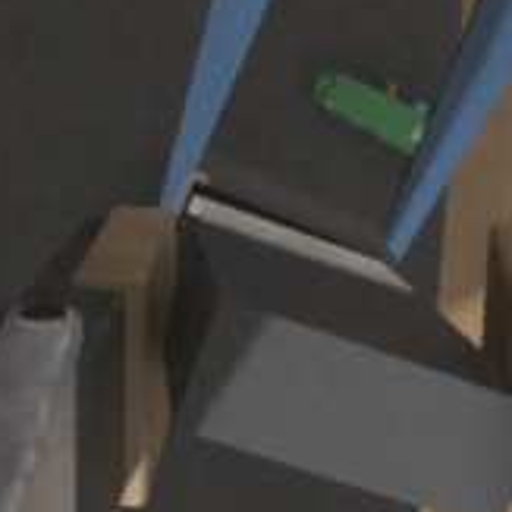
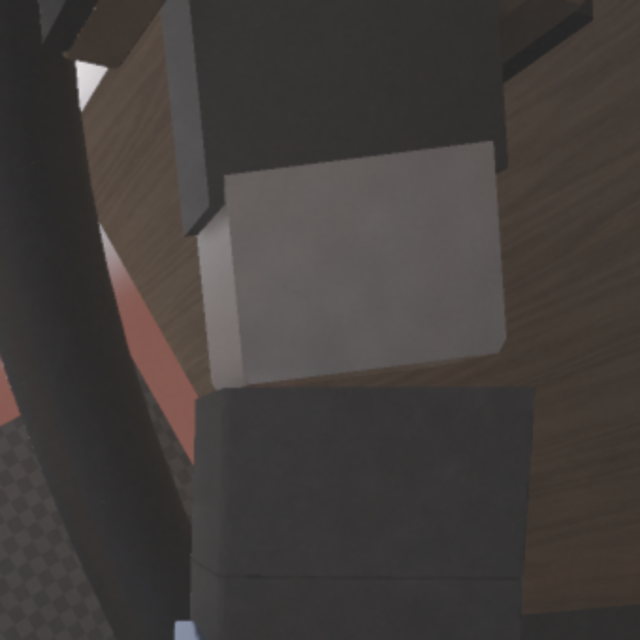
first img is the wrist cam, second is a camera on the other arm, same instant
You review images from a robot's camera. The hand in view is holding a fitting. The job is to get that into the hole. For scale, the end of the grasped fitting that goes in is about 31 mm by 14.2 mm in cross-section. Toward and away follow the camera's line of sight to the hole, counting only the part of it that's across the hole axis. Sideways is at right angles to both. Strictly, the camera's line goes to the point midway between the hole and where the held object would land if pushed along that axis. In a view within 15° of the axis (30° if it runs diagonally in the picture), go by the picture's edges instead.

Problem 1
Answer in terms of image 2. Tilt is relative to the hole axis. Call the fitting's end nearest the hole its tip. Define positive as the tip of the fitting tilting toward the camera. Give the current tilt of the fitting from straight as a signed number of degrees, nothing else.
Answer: -3
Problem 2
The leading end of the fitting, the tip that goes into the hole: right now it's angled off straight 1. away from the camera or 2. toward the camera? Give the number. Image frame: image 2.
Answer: 1
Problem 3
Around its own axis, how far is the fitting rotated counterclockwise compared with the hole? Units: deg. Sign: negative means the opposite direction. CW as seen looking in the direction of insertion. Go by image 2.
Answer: 3
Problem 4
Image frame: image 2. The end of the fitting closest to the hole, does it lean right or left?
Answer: It leans right.
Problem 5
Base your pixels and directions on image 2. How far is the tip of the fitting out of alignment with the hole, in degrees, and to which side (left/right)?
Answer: 7 degrees, right
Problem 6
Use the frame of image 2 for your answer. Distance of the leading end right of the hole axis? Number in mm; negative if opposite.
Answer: -0.1
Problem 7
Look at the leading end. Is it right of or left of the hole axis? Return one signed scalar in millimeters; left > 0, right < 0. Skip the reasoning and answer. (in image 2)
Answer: 0.1
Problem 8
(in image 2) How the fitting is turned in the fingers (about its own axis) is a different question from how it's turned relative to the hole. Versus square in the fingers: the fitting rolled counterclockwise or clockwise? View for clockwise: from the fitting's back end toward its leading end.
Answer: Clockwise
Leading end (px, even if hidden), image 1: (271, 270)
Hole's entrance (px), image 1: (271, 268)
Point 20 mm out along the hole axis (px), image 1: (270, 287)
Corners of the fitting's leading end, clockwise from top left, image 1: (197, 197), (375, 261), (344, 341), (166, 280)
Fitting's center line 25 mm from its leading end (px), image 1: (293, 304)
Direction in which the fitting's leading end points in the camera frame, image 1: [-0.16, -0.11, 0.98]
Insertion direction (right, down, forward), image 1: [-0.04, -0.07, 1.00]
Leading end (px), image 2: (349, 374)
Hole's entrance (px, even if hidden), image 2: (350, 394)
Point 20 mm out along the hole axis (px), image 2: (357, 230)
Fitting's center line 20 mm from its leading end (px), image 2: (336, 211)
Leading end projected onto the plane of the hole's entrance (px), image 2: (349, 394)
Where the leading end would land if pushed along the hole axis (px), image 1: (271, 268)
